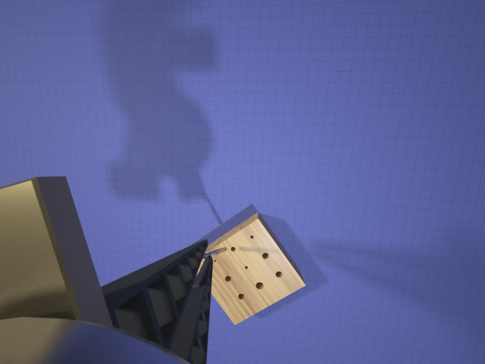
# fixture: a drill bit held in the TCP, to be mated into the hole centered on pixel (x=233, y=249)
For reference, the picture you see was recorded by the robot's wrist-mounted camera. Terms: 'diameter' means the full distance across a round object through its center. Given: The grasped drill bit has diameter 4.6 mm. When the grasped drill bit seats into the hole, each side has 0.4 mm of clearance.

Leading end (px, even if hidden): [225, 249]
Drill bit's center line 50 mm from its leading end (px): [208, 255]
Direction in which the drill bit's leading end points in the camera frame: [0.20, 0.25, 0.95]
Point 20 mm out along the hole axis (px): [230, 258]
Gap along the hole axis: 12.1 mm
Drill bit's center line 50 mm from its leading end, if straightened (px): [214, 278]
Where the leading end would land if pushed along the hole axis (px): [226, 244]
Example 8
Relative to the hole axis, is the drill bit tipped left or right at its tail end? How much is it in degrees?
Left, 12 deg
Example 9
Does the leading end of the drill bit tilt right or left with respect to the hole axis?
Right
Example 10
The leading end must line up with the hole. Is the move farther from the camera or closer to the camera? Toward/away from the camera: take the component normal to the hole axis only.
Farther
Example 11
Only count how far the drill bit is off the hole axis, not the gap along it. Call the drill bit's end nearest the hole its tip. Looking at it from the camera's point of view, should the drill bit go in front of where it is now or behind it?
behind
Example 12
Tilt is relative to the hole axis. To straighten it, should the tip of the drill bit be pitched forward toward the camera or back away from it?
The tip should be pitched forward toward the camera.
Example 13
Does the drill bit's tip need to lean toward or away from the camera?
It needs to lean toward the camera.
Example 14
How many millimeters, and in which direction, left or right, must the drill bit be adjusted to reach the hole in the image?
8.7 mm, right
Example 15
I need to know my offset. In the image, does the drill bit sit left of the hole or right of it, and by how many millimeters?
Left of it, 8.7 mm
